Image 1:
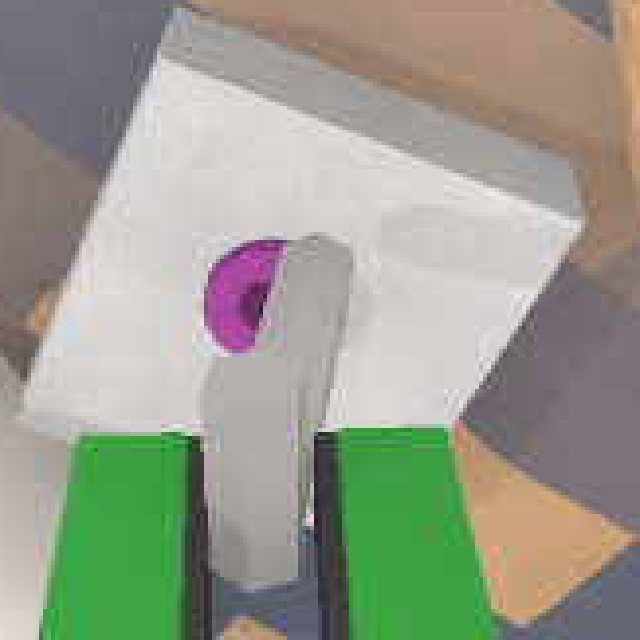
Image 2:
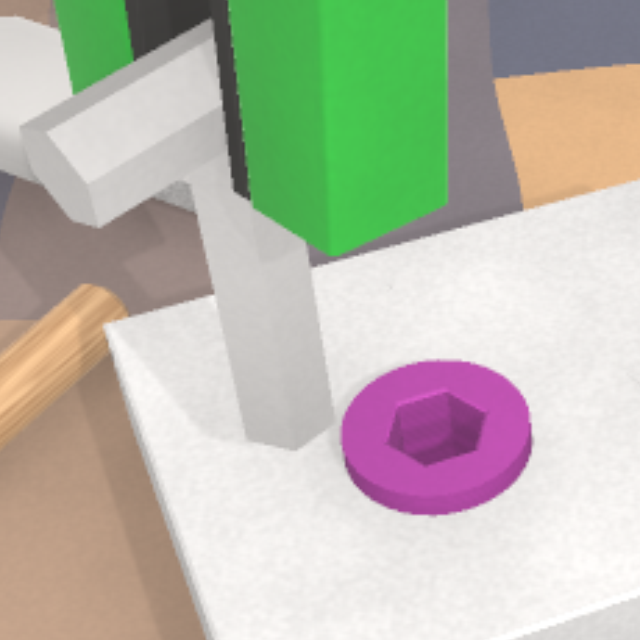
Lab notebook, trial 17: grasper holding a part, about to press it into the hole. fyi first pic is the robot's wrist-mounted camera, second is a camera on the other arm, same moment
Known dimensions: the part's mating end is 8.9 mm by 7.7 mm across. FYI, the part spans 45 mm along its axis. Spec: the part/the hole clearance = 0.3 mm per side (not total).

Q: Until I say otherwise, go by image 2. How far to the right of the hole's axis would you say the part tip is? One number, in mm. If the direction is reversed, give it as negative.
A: -12.8
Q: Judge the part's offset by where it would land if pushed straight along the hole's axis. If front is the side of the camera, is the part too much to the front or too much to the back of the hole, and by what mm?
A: Too much to the front, 1.9 mm.
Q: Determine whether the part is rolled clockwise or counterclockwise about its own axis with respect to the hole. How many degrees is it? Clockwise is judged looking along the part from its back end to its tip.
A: counterclockwise, 23°
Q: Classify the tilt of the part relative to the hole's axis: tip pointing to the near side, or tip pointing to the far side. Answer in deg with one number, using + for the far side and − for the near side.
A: 6
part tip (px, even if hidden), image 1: [318, 262]
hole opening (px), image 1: [274, 310]
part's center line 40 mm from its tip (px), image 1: [258, 509]
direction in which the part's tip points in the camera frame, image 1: [0.18, -0.47, 0.86]
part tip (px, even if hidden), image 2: [288, 416]
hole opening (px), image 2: [436, 425]
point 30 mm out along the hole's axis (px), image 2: [402, 180]
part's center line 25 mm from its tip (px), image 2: [251, 225]
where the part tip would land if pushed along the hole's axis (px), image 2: [298, 464]
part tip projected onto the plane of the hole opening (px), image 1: [320, 230]
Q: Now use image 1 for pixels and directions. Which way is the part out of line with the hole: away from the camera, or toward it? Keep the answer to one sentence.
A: It is out of line toward the camera.
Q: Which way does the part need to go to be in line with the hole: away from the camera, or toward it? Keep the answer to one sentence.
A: It needs to go away from the camera.
